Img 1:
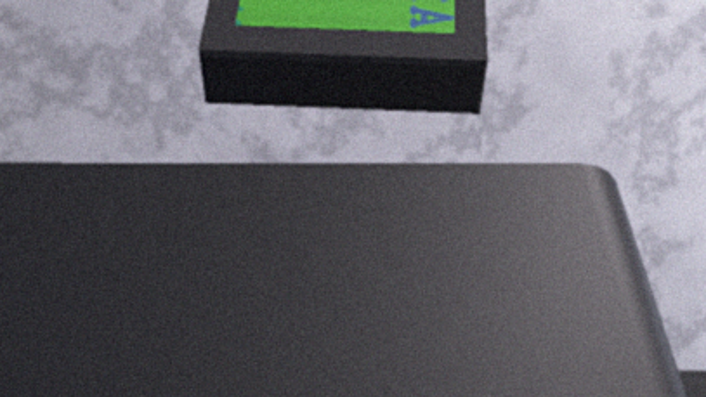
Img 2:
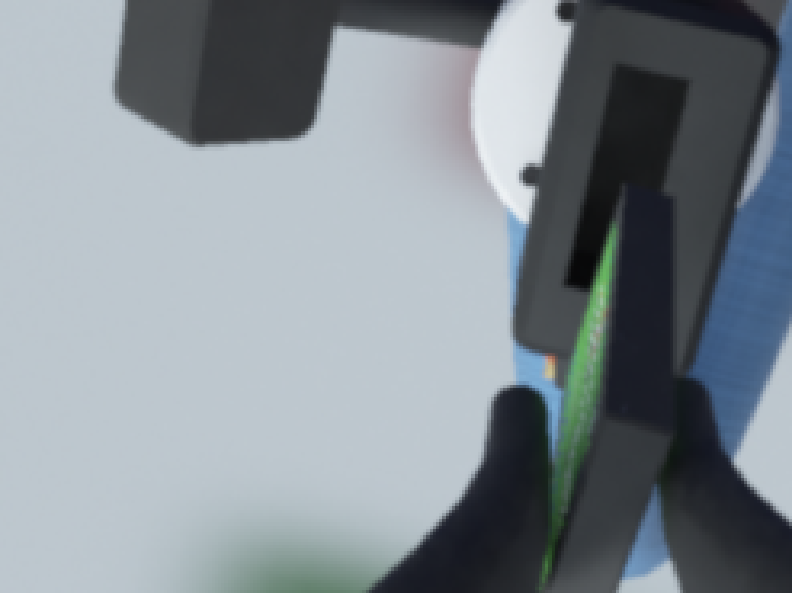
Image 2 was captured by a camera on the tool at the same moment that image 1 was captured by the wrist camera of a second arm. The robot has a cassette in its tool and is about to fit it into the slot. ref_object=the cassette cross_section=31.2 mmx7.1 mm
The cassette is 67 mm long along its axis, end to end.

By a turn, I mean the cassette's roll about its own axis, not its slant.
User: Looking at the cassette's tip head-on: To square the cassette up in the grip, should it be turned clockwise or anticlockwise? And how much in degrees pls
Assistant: 18.4° clockwise
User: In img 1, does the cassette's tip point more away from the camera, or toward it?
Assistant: Toward
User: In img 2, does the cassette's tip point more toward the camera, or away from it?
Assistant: Away
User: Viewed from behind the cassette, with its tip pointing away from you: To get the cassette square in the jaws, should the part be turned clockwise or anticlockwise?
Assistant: Anticlockwise
